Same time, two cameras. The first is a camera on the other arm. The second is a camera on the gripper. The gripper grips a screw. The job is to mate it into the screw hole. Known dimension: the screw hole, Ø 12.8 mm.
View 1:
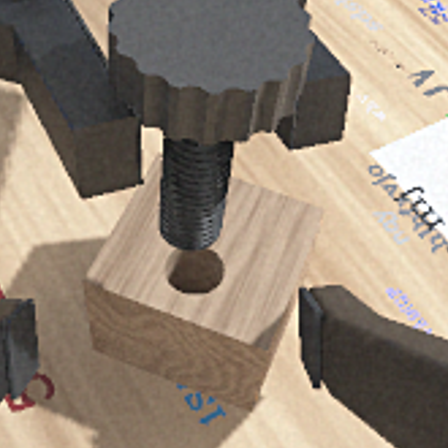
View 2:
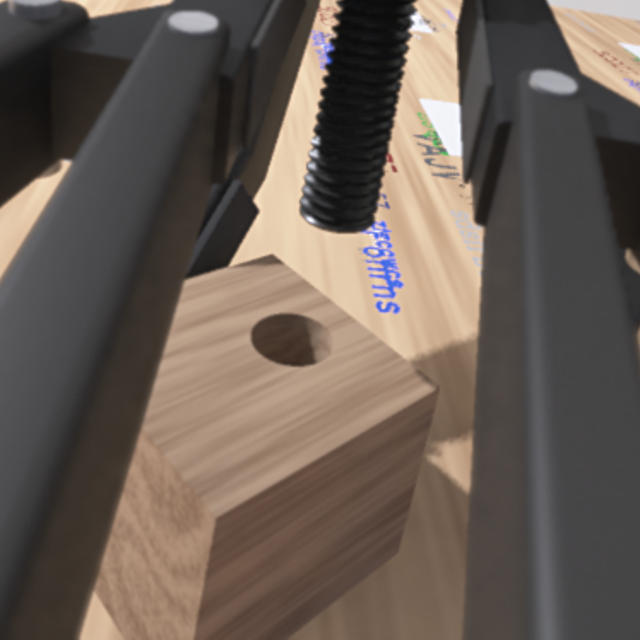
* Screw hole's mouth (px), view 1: (194, 269)
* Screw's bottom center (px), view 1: (190, 226)
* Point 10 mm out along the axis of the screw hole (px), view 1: (196, 241)
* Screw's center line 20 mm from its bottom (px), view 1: (197, 158)
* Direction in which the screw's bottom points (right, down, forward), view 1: [-0.03, 0.50, 0.87]
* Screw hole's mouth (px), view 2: (292, 338)
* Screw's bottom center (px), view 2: (336, 216)
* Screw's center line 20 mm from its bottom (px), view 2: (360, 91)
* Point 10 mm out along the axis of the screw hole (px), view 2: (304, 281)
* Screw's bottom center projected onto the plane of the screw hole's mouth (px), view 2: (313, 330)
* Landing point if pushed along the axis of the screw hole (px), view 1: (186, 284)
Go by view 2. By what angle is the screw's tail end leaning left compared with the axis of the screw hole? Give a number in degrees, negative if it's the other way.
1
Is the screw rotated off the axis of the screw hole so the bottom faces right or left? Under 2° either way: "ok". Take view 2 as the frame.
ok
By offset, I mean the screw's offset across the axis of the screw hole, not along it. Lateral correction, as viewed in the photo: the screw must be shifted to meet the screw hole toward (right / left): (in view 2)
Left
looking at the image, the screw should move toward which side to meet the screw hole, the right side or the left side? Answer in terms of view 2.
the left side
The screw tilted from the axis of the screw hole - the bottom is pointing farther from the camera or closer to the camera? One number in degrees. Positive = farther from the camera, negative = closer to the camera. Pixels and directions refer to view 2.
-2
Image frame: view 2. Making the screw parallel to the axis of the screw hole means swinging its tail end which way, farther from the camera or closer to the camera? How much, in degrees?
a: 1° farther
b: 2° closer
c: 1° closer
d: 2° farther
b
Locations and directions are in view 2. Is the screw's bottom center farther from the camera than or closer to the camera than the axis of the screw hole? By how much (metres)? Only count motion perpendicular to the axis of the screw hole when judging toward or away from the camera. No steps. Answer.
0.0030 m farther
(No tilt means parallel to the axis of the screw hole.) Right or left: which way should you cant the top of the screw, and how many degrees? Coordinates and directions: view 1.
Left, 2 degrees
